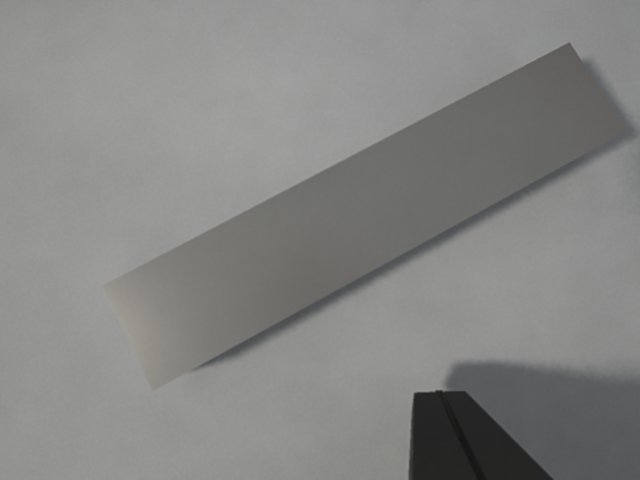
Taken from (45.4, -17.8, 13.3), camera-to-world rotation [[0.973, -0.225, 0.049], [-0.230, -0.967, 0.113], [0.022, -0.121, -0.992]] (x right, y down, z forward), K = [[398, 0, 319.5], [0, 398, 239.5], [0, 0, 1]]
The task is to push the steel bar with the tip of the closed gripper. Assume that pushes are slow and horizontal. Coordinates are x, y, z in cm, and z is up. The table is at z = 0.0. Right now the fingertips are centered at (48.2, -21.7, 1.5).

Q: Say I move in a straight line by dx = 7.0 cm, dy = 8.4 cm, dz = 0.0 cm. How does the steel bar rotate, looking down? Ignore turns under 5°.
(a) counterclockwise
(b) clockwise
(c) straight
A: a

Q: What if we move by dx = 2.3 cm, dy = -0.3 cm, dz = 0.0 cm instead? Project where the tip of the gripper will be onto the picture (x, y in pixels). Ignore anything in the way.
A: (515, 391)

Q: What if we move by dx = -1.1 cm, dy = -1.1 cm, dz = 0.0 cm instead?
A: (411, 448)

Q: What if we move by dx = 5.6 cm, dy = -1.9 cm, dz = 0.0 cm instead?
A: (638, 419)

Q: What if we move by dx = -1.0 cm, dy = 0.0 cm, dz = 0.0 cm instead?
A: (402, 409)

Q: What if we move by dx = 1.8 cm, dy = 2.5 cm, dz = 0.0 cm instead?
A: (474, 299)
